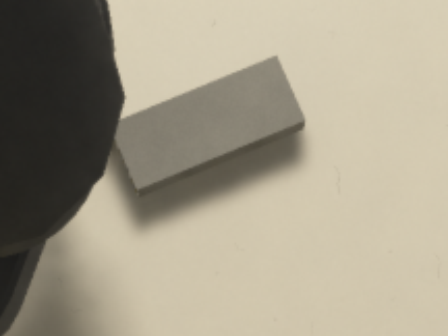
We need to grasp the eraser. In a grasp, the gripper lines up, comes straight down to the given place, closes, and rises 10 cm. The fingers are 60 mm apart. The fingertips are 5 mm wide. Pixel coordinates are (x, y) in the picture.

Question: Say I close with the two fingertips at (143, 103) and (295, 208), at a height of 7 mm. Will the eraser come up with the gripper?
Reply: Yes.
